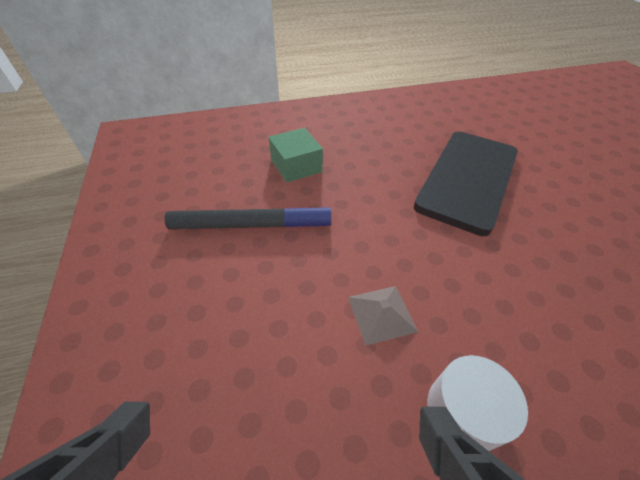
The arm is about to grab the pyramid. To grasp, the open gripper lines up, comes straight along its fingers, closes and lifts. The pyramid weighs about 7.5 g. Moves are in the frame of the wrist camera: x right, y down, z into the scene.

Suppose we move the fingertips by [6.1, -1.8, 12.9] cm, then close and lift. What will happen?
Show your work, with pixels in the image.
Open fingertips: [329, 295] and [450, 297]
Their height above the table: 1.0 cm
Way in: clear.
The fingers overlap it by 1.1 cm from their tips.
They meet a corner or a slope.
That's too steep for friction to hold.
Answer: It slips out of the fingers as they lift.
